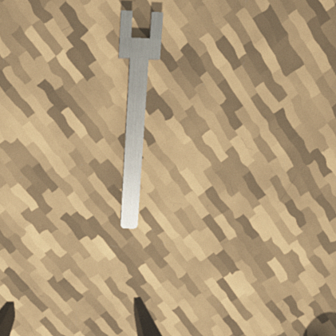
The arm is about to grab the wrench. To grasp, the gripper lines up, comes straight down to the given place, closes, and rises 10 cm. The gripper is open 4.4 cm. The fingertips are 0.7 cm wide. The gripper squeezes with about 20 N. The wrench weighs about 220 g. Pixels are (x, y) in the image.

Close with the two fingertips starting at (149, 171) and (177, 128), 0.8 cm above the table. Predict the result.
The fingers miss it, and close on air.
